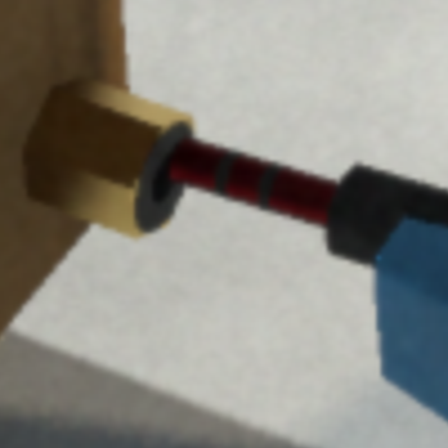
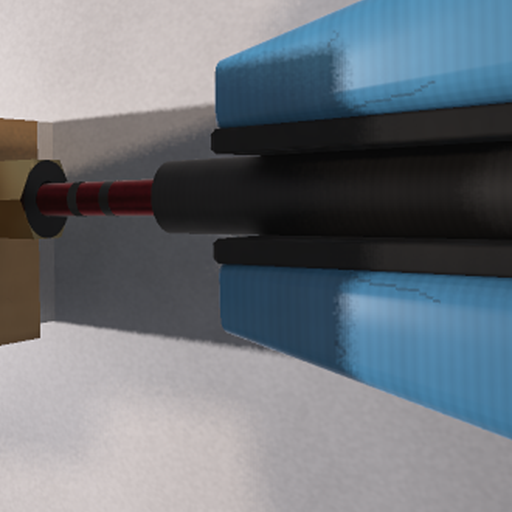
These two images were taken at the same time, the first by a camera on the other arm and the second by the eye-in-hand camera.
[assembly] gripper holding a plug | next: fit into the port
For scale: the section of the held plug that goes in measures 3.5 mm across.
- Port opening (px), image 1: [165, 177]
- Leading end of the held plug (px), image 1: [176, 157]
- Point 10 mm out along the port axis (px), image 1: [284, 221]
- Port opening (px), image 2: [47, 199]
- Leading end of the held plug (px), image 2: [43, 199]
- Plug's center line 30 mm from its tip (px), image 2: [382, 192]
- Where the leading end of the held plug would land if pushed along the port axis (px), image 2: [33, 199]
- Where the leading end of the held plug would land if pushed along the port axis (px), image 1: [163, 153]
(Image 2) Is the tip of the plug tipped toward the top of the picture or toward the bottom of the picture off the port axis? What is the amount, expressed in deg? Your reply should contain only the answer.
0°
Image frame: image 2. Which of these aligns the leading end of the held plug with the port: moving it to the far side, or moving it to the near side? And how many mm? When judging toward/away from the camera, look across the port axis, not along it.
Far side, 2.5 mm
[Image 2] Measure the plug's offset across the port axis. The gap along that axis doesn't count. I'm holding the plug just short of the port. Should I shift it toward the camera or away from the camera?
I should shift it away from the camera.
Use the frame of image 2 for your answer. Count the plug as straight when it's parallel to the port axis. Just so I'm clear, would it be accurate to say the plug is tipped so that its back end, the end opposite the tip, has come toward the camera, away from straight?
Yes
